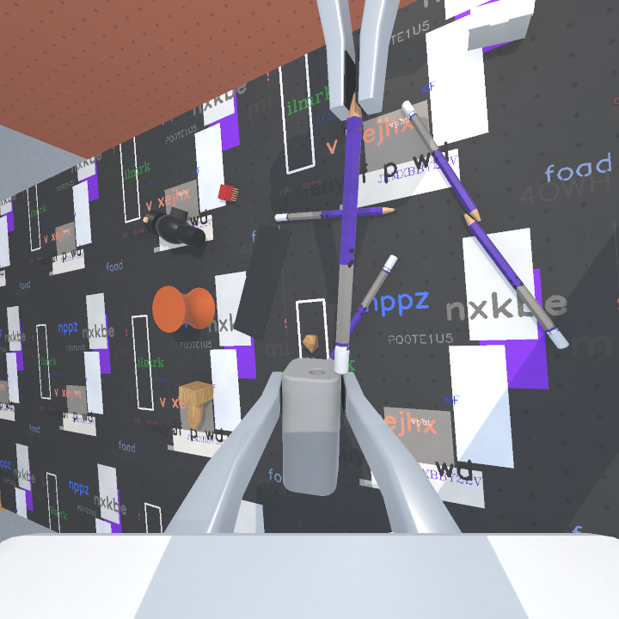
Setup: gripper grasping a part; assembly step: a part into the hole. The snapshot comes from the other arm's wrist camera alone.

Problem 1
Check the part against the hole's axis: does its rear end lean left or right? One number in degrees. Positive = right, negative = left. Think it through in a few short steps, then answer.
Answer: Leading end at x=340, y=372
50 mm back along its center line: x=346, y=272
If it were straight, that would be at x=344, y=272
The difference has a component of 2.2 px right
At about 2.14 px/mm, that's 2.2 / 2.14 = 1.0 mm
Its rear end leans asin(1.0 / 50) = 1° that way, so its leading end points left
Answer: +1
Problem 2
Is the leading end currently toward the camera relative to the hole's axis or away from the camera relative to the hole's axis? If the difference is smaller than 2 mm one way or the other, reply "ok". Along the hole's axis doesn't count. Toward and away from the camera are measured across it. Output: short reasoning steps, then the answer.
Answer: Leading end at x=340, y=372, hole at x=317, y=371
Gap along the axis ≈ 0.2 mm
Pushed straight in, it lands at x=340, y=372
Its miss has a component of 0.3 px toward the camera
Scale that way ≈ 0.79 px/mm
Offset = 0.3 / 0.79 = 0.4 mm
Answer: ok
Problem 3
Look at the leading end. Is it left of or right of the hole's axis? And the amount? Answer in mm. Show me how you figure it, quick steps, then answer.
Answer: Leading end at x=340, y=372, hole at x=317, y=371
Gap along the axis ≈ 0.2 mm
Pushed straight in, it lands at x=340, y=372
Its miss has a component of 23.7 px right
Scale that way ≈ 1.98 px/mm
Offset = 23.7 / 1.98 = 12.0 mm
Answer: right, 12.0 mm
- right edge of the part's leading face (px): x=346, y=372
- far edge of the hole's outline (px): x=317, y=368
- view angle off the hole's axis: 67°
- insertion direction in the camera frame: [-0.01, 0.98, 0.19]
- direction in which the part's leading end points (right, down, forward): [-0.03, 0.98, 0.21]
